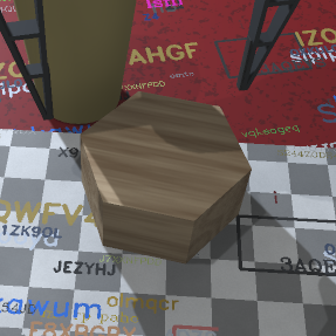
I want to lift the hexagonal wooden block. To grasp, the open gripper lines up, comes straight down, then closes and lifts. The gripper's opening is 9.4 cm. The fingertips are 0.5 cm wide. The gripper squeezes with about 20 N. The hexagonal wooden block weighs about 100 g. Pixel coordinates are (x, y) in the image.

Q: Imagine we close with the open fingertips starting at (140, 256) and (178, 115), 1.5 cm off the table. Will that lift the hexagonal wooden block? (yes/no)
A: yes
